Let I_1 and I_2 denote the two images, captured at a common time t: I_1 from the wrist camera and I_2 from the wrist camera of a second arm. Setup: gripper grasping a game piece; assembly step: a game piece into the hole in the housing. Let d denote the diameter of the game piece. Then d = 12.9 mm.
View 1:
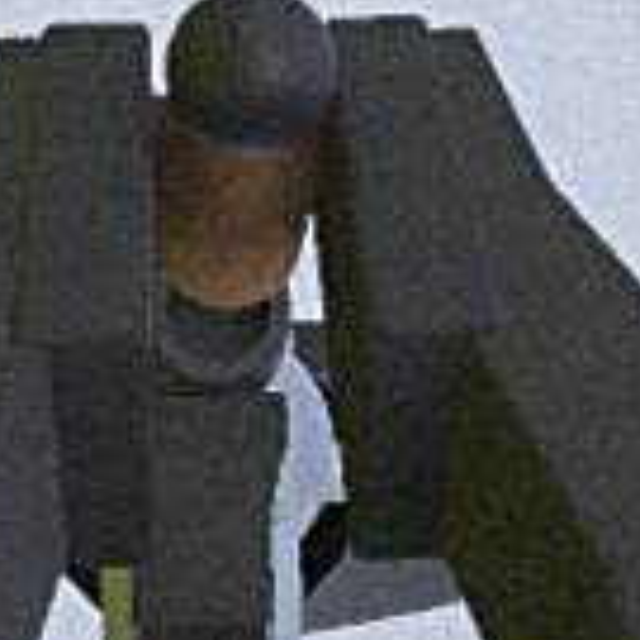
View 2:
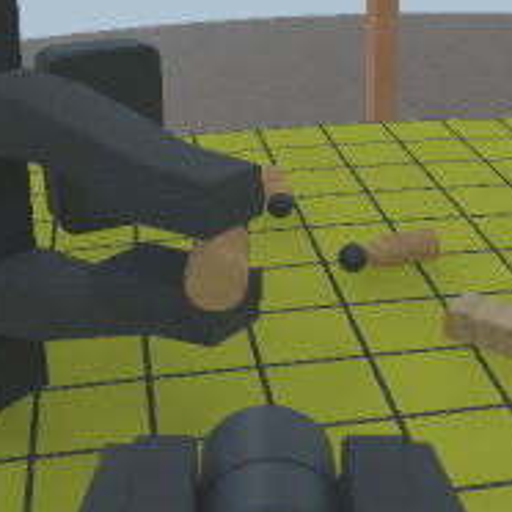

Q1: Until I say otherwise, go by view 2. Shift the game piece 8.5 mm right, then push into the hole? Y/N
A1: No. Swing the game piece's back end 2.7° left, pivoting on its leading end. Then make that move, and guide it straight in.
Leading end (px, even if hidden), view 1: (229, 237)
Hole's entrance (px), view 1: (218, 309)
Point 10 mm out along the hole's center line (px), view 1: (220, 291)
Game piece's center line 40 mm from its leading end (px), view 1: (252, 45)
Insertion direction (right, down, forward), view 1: [0.02, 0.42, 0.91]
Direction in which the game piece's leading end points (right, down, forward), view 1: [0.00, 0.46, 0.89]
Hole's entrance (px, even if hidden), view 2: (267, 461)
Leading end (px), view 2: (215, 283)
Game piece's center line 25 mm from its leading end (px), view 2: (222, 240)
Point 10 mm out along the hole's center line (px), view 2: (265, 424)
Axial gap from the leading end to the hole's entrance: 66.1 mm
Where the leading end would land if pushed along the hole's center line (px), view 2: (206, 464)
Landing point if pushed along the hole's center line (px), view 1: (216, 375)
